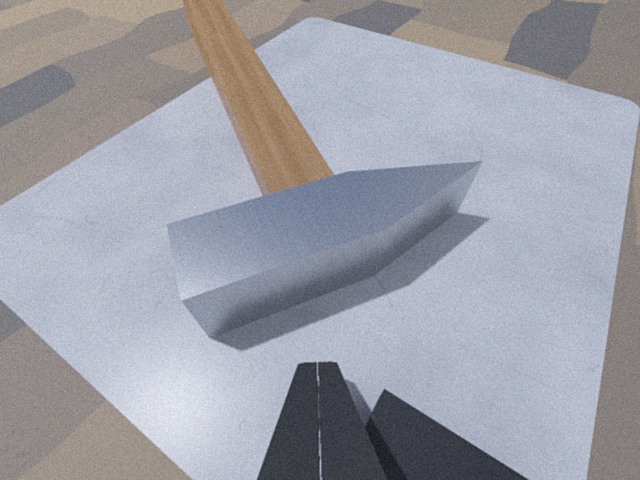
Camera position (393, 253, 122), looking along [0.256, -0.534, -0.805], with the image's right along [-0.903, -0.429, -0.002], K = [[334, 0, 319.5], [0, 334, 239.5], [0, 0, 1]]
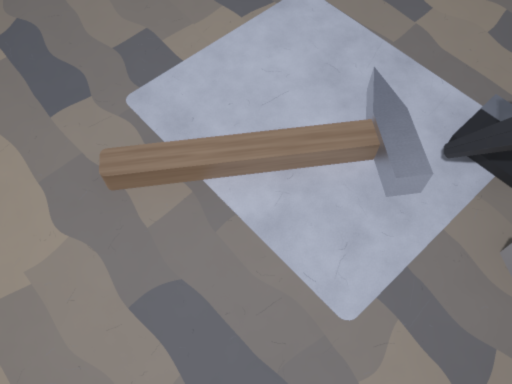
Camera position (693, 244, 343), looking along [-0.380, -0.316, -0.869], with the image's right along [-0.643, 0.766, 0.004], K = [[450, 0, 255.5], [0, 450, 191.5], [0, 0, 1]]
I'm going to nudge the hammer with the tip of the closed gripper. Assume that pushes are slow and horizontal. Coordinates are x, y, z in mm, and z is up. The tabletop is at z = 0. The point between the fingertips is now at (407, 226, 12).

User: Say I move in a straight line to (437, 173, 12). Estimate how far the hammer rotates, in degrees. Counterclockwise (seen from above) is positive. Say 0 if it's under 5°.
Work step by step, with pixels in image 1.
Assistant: The push goes from (317, 369) to (307, 221).
In image 1, it goes mostly up.
The center of mass is at (302, 213). Projected to the push's height, it's at (303, 218).
The push's line passes through the center of mass.
Pushing up, through the center of mass, slides it with almost no turn.
Answer: 0
